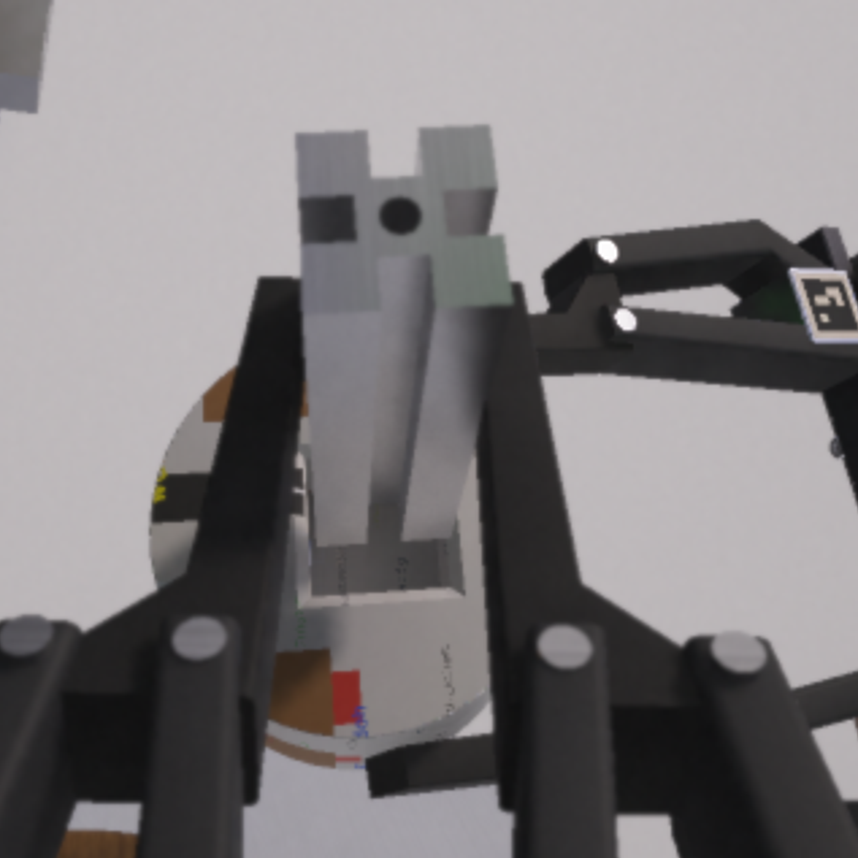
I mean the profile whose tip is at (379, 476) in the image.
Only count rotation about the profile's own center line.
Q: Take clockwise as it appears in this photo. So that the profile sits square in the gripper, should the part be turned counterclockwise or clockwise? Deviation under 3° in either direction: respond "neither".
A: Clockwise
